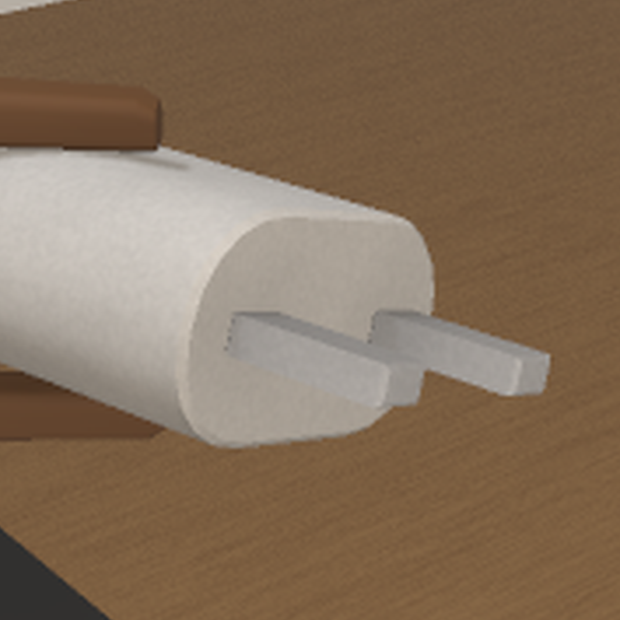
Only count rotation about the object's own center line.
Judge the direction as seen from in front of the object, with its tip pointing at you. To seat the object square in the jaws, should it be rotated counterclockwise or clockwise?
Counterclockwise
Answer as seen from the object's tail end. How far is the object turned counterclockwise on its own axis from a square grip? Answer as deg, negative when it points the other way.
18
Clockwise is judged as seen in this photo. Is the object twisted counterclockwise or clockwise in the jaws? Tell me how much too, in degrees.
18° clockwise
